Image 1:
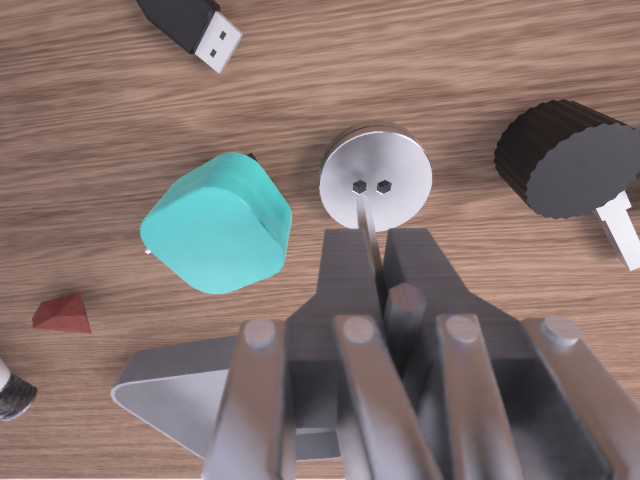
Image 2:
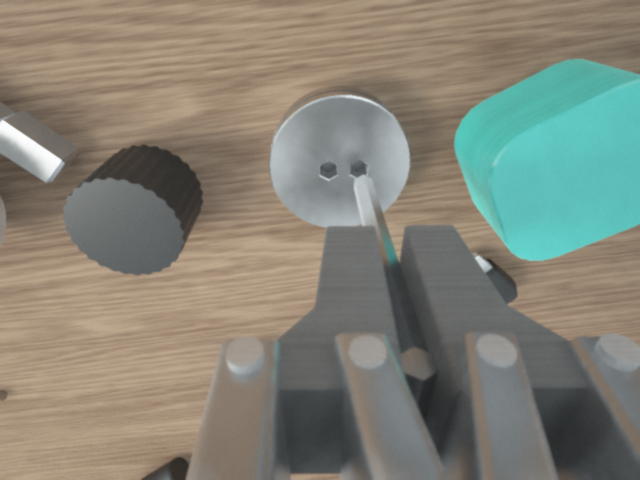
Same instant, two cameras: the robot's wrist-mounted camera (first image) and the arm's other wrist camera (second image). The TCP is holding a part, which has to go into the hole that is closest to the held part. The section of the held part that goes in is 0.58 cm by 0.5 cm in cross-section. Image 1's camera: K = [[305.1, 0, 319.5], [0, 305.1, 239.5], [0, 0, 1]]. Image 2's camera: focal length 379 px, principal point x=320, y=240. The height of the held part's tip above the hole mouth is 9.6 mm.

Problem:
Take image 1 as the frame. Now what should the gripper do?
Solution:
It's lined up and straight, so slide it straight in.
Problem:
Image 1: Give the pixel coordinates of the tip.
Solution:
x=361, y=200
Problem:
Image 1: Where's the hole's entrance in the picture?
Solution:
x=359, y=187
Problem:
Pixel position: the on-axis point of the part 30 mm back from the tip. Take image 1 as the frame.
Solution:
x=370, y=255
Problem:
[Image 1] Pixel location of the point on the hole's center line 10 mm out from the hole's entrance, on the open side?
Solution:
x=361, y=200
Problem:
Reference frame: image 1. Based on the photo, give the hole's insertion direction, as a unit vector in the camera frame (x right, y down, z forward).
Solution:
[0.03, -0.63, 0.78]
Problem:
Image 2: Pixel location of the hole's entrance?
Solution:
x=359, y=170
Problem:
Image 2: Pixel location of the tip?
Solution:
x=362, y=183
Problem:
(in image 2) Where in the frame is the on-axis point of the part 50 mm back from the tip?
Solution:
x=396, y=303
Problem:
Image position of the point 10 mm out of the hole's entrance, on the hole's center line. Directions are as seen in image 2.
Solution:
x=362, y=184
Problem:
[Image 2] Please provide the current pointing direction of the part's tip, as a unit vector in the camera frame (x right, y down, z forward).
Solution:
[-0.03, -0.56, 0.83]
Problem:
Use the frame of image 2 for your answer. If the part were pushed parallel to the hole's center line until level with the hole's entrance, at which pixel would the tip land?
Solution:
x=358, y=169
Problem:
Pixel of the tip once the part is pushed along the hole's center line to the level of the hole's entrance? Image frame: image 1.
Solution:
x=359, y=187
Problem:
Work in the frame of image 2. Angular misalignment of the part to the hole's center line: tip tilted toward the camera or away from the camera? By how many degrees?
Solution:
0°
